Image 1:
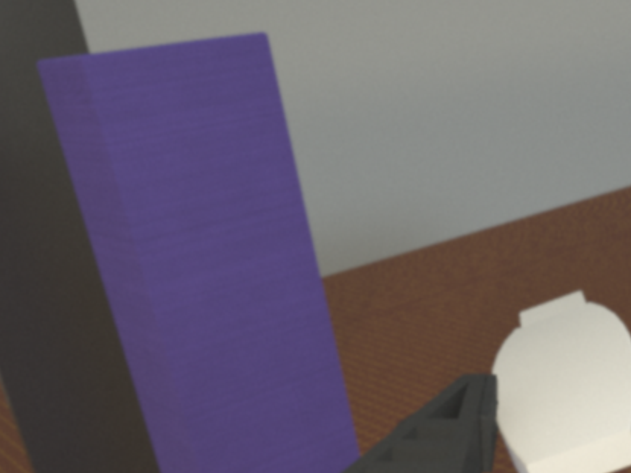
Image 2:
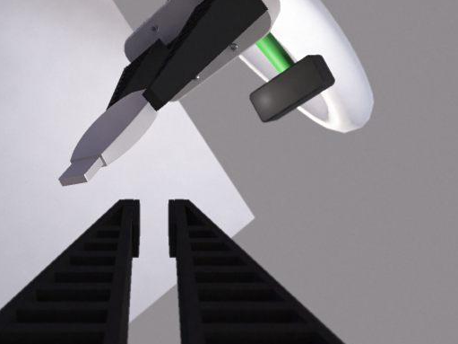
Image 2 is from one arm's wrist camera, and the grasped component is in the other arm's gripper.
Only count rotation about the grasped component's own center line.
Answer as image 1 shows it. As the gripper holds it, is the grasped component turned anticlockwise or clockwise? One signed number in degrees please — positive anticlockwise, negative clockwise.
19

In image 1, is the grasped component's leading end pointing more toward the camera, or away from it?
Away

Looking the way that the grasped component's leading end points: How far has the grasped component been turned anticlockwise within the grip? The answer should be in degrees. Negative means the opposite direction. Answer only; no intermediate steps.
19
